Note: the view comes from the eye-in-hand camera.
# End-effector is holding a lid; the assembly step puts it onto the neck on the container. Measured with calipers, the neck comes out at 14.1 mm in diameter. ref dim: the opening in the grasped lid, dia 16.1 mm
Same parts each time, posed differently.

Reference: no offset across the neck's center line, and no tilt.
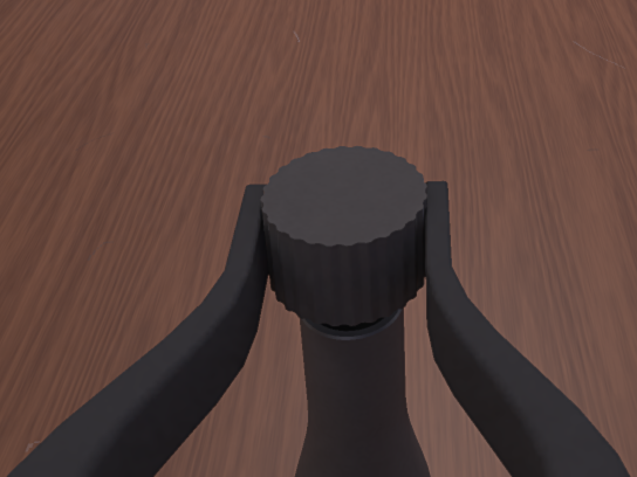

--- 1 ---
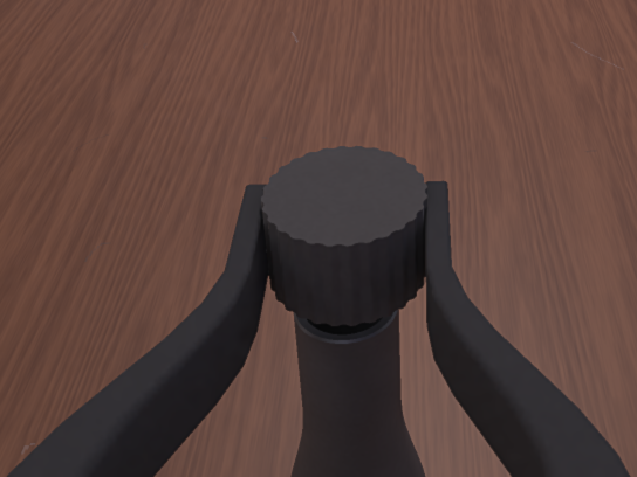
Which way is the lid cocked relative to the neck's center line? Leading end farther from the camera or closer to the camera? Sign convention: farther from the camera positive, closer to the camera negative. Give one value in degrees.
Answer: 0
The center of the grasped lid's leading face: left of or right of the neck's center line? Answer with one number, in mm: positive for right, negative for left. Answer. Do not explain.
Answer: 0.7
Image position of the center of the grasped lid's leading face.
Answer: (349, 269)
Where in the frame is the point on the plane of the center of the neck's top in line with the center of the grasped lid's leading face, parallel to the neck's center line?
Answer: (351, 300)
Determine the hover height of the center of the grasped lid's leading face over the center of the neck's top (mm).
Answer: 5.5 mm

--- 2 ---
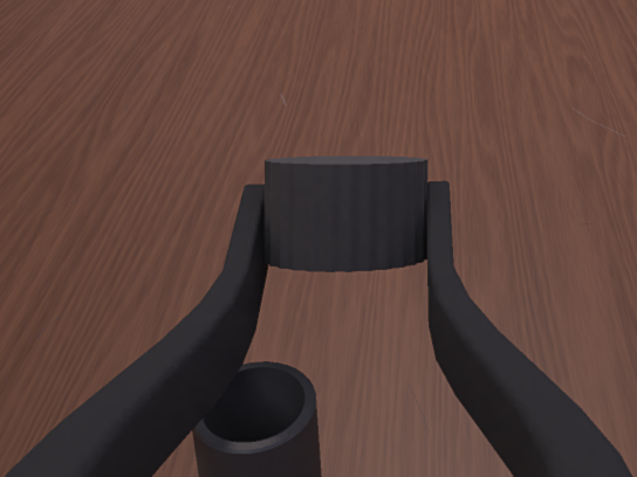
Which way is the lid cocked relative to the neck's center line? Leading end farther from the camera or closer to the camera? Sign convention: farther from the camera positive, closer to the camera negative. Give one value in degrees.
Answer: -28
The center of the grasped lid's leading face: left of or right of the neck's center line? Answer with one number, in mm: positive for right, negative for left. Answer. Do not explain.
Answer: 12.2
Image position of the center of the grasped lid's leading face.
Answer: (346, 258)
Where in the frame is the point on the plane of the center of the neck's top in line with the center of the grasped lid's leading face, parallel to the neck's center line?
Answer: (348, 303)
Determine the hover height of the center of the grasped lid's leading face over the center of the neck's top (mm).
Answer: 7.1 mm

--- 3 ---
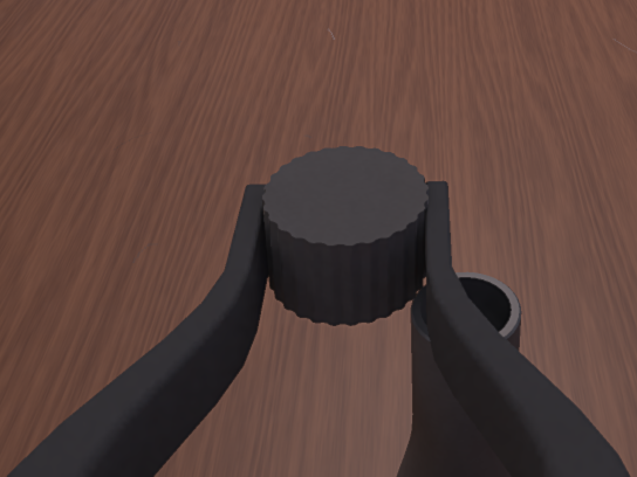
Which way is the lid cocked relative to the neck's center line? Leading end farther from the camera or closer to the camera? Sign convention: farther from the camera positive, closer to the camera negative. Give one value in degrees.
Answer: 0
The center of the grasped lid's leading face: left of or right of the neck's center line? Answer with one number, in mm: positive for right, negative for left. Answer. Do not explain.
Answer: -15.1
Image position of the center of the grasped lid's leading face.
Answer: (348, 269)
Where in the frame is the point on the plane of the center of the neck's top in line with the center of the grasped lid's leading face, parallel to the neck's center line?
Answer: (348, 273)
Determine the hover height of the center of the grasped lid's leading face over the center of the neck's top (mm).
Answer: 0.7 mm

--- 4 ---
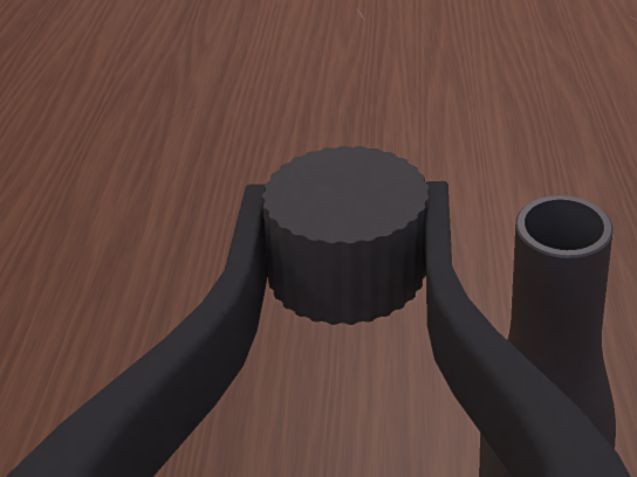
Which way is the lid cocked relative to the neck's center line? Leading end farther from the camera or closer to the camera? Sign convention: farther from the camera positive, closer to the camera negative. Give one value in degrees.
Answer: -2
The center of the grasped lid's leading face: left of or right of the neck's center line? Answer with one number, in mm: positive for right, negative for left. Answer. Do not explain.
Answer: -29.8
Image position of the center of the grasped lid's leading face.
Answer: (347, 269)
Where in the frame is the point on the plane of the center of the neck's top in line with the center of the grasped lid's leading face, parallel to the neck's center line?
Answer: (348, 282)
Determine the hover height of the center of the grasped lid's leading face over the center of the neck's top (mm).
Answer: 2.3 mm
